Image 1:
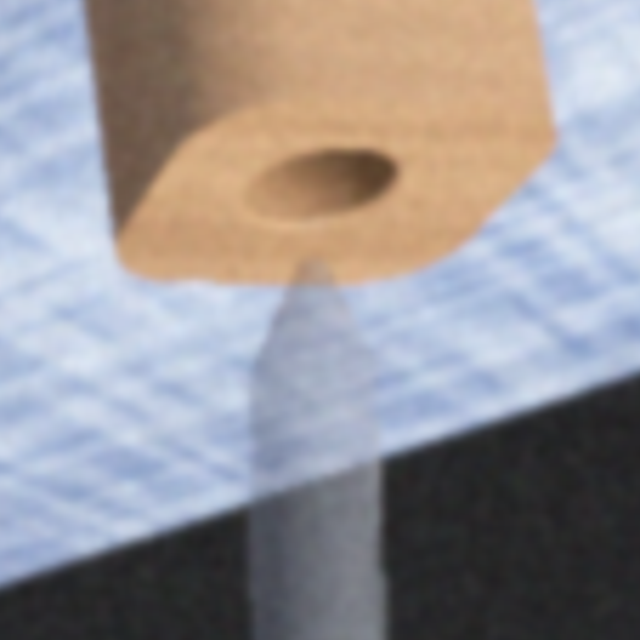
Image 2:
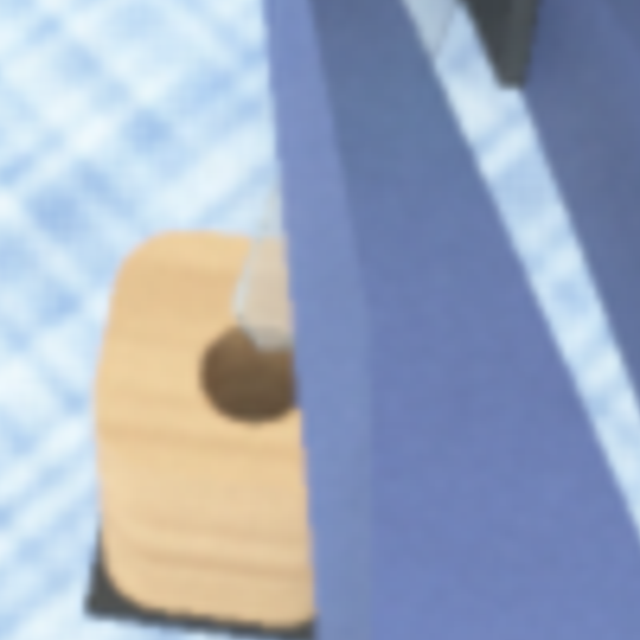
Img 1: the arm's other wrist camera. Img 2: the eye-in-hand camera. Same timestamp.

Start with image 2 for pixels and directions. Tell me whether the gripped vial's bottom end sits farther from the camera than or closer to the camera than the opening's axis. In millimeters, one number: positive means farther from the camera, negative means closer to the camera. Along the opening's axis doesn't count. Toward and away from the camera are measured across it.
1.3
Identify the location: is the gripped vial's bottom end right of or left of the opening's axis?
Right
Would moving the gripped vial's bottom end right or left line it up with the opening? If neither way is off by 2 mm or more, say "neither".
neither
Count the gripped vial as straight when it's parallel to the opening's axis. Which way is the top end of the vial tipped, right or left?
It's tipped right.
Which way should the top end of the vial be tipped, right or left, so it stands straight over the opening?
It should be tipped left.
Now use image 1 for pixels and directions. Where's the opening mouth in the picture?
[319, 189]
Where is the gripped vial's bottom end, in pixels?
[312, 266]
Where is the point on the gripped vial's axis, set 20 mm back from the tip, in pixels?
[316, 537]
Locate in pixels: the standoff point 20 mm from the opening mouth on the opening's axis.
[358, 457]
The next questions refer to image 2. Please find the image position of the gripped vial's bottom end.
[266, 339]
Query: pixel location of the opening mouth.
[255, 372]
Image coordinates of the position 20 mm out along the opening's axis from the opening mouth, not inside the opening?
[262, 288]
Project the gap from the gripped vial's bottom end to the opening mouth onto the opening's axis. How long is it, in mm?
5.2 mm
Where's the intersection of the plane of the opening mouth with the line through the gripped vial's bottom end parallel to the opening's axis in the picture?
[264, 359]
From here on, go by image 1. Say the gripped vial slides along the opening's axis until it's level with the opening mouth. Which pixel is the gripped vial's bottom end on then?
[302, 198]
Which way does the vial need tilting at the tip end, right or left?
Left
